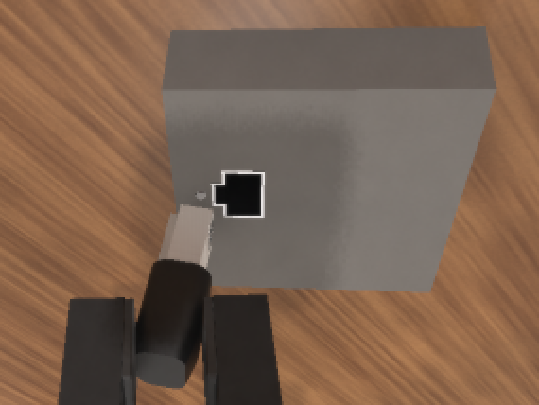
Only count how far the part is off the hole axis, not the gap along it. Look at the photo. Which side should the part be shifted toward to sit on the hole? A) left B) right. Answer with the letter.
B
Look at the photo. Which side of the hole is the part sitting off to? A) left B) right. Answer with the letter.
A
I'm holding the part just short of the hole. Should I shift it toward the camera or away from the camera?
I should shift it toward the camera.
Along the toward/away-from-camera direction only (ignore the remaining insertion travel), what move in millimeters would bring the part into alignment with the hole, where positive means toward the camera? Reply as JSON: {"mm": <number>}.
{"mm": 6}
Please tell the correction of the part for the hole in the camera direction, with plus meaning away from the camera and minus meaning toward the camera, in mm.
-6 mm
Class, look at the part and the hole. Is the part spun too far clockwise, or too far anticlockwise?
clockwise
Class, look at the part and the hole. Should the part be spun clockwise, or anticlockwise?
anticlockwise
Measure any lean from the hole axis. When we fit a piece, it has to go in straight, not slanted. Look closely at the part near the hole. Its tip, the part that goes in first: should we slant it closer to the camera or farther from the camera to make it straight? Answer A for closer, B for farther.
B
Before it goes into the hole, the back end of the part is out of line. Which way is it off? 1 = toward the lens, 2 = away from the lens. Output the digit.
2
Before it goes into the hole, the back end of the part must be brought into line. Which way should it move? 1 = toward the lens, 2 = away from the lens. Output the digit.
1
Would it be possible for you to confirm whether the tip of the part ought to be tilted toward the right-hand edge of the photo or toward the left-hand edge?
It ought to be tilted toward the left-hand edge.
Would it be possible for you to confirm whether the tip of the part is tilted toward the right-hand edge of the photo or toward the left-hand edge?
It is tilted toward the right-hand edge.
